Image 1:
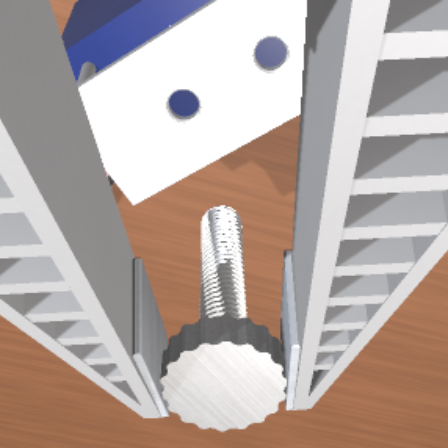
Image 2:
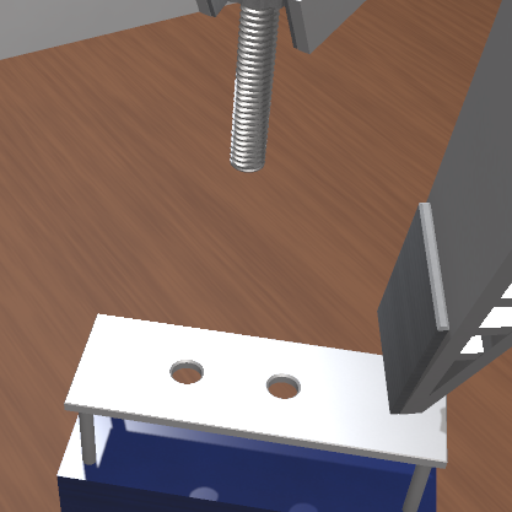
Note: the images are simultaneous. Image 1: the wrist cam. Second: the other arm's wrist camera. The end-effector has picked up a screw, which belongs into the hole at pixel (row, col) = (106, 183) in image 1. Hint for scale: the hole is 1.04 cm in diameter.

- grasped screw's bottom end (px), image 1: [221, 222]
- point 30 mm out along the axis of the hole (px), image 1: [181, 148]
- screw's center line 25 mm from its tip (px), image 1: [222, 284]
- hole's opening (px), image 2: [186, 371]
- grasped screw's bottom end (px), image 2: [247, 163]
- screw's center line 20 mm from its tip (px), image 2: [252, 98]
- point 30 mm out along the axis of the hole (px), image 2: [189, 306]
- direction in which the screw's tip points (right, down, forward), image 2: [-0.04, 0.69, 0.72]
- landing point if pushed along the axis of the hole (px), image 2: [229, 375]
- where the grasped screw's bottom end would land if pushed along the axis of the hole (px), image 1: [219, 80]
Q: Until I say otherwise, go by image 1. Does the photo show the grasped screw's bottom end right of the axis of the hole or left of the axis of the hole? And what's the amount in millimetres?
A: 11.4 mm right
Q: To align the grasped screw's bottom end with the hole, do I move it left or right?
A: left
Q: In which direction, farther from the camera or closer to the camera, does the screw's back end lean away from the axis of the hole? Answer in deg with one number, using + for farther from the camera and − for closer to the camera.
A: 0
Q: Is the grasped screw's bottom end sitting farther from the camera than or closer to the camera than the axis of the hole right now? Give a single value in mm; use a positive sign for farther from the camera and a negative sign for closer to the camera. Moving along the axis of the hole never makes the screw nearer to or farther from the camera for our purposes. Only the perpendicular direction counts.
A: -9.2
